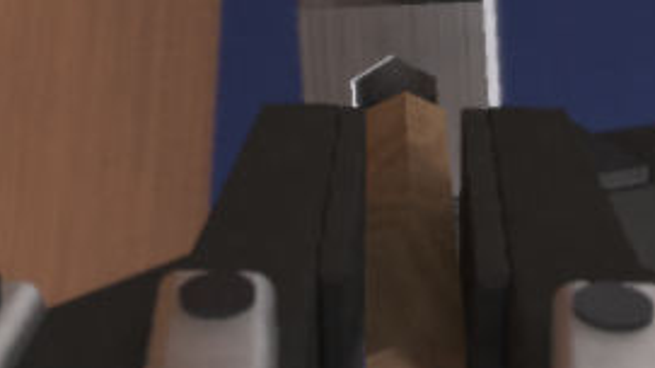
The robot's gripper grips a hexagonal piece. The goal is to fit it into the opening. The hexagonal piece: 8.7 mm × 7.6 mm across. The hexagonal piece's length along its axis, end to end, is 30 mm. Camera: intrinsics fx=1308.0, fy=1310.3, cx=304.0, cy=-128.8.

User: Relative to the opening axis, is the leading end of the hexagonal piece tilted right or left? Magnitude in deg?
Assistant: 5° left

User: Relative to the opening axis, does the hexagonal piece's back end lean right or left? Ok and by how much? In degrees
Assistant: 5° right

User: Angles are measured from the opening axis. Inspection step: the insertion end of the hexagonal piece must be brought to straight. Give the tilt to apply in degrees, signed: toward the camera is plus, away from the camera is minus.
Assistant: -20°

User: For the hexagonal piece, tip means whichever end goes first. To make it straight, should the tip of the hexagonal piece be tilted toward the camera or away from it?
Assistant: The tip should be tilted 20° away from the camera.

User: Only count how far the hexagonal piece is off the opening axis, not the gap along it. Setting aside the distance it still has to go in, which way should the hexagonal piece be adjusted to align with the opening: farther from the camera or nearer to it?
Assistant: Farther

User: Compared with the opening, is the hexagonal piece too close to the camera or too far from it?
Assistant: Too close

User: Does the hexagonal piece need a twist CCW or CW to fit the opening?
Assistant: It needs a 3° twist CCW.

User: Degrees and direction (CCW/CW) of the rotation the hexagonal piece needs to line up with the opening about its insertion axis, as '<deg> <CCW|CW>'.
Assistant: 3 CCW
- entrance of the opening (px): (395, 102)
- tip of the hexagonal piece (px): (405, 128)
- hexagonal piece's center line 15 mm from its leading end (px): (410, 240)
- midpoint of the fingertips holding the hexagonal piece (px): (413, 210)
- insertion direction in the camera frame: [0.10, -0.12, 0.99]
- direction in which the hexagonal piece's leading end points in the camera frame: [0.04, -0.47, 0.88]
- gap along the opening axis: 11.6 mm
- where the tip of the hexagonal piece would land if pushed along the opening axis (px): (408, 93)
